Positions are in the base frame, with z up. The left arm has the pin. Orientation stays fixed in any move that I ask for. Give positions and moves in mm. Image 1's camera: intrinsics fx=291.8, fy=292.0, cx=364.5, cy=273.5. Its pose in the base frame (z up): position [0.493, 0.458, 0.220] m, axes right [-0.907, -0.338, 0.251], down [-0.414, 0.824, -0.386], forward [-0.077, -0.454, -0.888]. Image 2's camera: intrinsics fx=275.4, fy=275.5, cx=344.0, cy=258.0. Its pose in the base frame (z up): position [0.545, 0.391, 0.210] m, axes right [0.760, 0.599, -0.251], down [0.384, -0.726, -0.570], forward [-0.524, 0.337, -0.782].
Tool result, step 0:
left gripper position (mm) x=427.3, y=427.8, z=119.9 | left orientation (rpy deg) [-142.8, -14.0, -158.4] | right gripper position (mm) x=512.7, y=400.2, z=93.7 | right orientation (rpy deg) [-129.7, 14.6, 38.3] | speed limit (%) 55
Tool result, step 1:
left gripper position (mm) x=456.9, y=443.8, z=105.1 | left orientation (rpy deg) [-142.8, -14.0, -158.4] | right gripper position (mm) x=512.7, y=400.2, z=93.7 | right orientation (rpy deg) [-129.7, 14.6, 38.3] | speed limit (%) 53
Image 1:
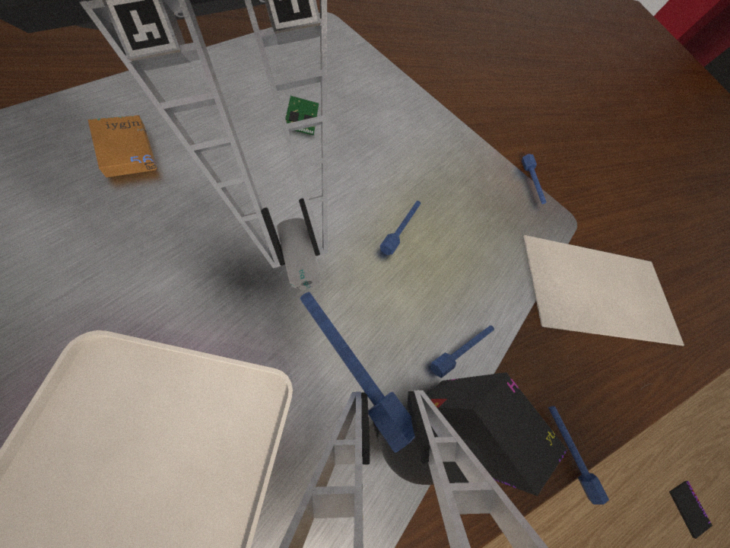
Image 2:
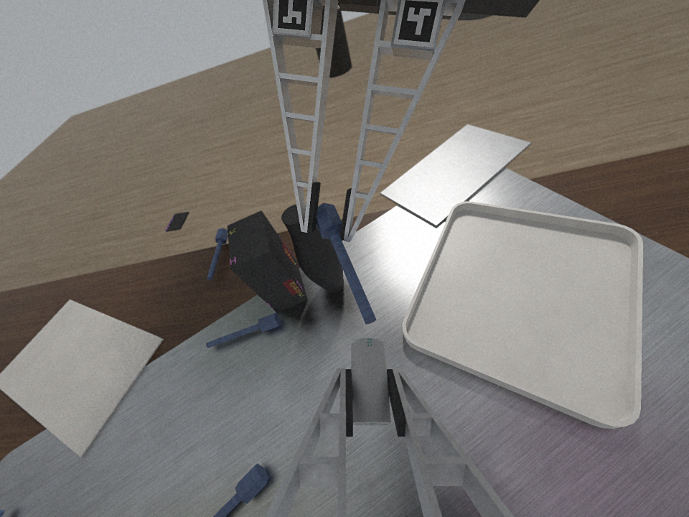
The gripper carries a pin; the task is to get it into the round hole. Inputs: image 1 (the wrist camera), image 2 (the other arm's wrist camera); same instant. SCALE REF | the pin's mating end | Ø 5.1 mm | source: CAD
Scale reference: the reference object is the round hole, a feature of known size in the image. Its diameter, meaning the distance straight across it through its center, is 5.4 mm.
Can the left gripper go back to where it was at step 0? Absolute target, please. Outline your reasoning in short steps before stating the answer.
Now at x=456.9, y=443.8, z=105.1
Move by x=-29.6, y=-16.0, z=14.8
x: 456.9 - 29.6 = 427.3
y: 443.8 - 16.0 = 427.8
z: 105.1 + 14.8 = 119.9
=> x=427.3, y=427.8, z=119.9
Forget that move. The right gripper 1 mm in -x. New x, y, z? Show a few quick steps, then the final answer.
Now at x=512.7, y=400.2, z=93.7
Move by x=-1.0, y=0.0, z=0.0
x: 512.7 - 1.0 = 511.7
y: 400.2 + 0.0 = 400.2
z: 93.7 + 0.0 = 93.7
=> x=511.7, y=400.2, z=93.7
